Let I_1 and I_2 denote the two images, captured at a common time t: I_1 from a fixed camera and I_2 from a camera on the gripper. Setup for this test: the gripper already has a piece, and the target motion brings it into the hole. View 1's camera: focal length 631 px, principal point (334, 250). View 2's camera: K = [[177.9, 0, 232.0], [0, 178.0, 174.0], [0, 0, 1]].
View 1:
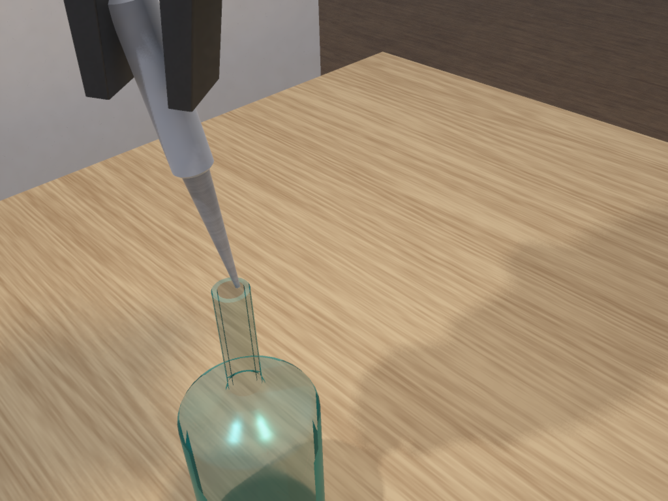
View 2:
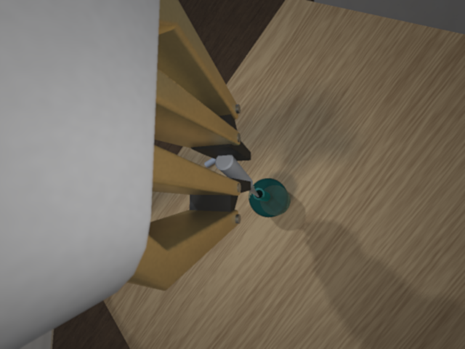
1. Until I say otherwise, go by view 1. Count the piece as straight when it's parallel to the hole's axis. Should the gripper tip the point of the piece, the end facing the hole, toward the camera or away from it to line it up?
Away from it

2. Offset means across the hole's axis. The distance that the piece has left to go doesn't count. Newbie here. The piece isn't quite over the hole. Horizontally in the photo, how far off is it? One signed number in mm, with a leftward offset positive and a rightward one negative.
-2 mm

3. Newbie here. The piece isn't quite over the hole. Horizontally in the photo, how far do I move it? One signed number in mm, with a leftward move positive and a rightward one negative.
+2 mm

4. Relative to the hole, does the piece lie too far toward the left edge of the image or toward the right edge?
It lies too far toward the right edge.

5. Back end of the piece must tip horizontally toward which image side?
Right

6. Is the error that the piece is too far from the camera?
No
